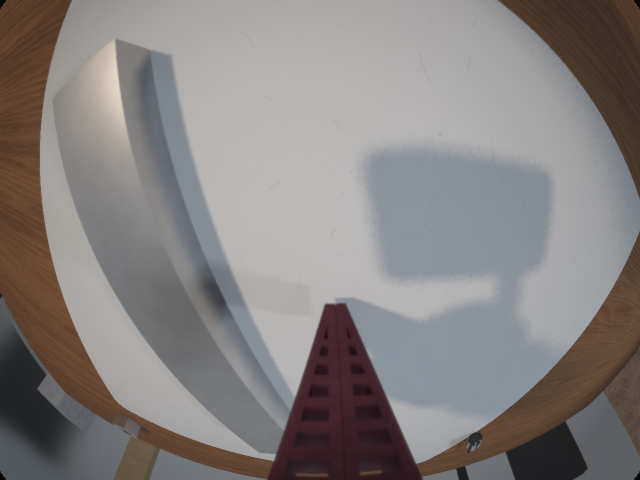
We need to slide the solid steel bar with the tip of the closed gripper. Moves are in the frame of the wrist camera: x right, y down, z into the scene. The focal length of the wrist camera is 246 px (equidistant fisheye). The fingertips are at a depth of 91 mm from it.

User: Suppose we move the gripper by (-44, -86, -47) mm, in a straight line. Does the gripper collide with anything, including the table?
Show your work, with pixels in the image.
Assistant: Path of the gripper's tip: (334, 318) to (183, 37)
Height above the table: 7 mm to 14 mm
Nothing is in the way.
Answer: No.
